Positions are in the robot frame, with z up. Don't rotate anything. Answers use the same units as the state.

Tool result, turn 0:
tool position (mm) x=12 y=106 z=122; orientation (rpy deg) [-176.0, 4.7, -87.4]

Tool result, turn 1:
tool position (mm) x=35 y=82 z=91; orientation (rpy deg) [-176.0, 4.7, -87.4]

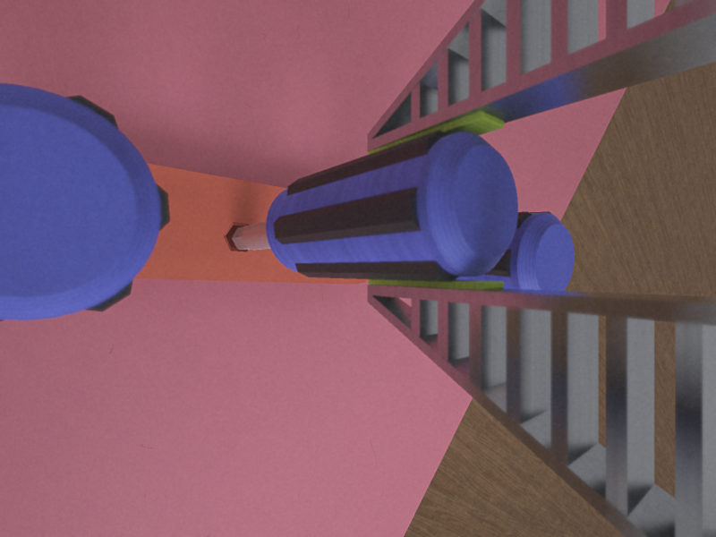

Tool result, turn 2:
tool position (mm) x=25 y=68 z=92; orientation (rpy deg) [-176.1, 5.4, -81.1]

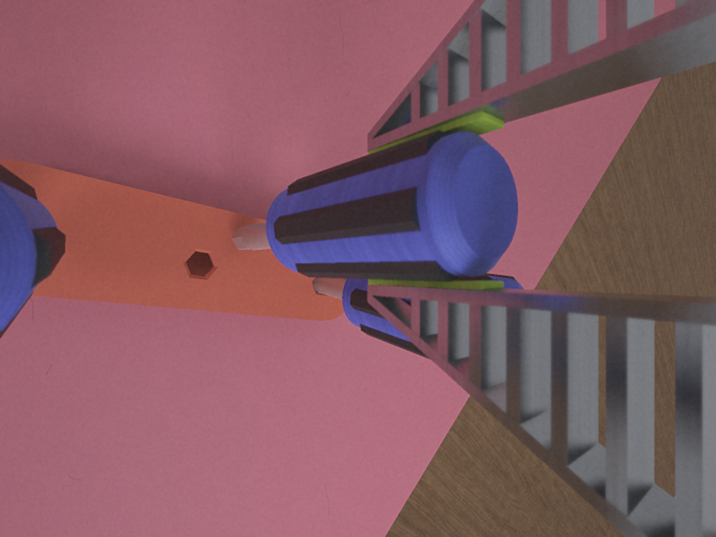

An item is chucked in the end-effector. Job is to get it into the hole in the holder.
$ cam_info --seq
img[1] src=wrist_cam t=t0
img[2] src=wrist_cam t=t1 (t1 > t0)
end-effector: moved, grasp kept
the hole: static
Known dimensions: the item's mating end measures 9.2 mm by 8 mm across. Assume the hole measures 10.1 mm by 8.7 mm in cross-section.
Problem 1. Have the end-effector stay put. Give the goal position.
x=25 y=68 z=92
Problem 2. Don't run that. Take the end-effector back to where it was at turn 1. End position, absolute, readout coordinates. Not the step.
x=35 y=82 z=91
